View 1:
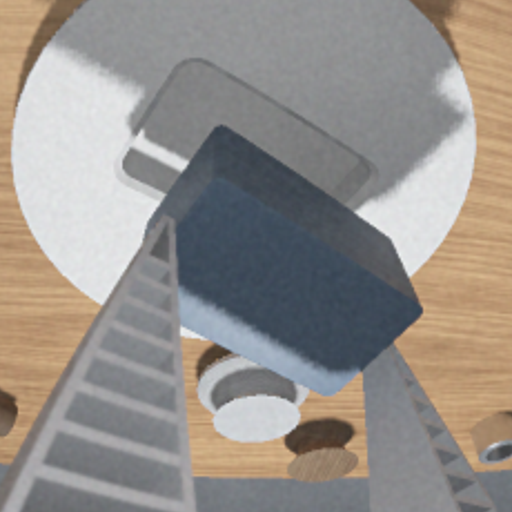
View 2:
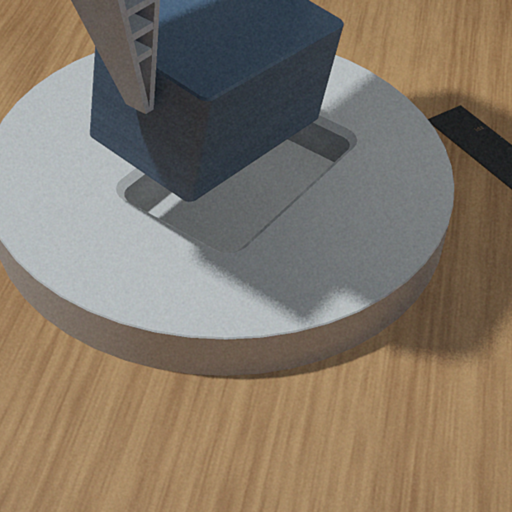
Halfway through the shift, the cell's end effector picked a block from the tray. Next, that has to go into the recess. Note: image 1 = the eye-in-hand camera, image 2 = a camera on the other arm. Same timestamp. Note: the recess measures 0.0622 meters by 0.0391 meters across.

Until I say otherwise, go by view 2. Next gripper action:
Tilt the block's rear end 8° to the left, pivoting on its leading end. Shift the block 9 mm to the right and 5 mm further from the camera. Then push it straight in.
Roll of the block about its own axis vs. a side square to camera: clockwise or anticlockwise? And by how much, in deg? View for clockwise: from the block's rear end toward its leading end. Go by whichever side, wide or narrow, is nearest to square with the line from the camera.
34° clockwise
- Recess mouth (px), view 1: (248, 171)
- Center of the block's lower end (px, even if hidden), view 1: (272, 232)
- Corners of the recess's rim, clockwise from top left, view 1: (189, 58), (378, 174), (295, 261), (115, 174)
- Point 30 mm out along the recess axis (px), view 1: (255, 241)
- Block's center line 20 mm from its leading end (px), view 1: (278, 276)
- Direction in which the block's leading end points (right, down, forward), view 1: [-0.09, -0.62, 0.78]
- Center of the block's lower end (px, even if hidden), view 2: (210, 126)
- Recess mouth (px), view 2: (241, 162)
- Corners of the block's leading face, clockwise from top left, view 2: (88, 135), (227, 61), (318, 117), (189, 204)
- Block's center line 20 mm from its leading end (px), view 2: (221, 63)
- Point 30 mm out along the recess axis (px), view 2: (243, 73)
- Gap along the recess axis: 16 mm
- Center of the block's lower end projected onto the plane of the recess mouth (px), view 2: (210, 172)
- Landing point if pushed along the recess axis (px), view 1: (267, 196)
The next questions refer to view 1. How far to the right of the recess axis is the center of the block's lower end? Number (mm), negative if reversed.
4
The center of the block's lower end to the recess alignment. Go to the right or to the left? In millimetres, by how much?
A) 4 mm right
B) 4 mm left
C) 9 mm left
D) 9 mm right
B
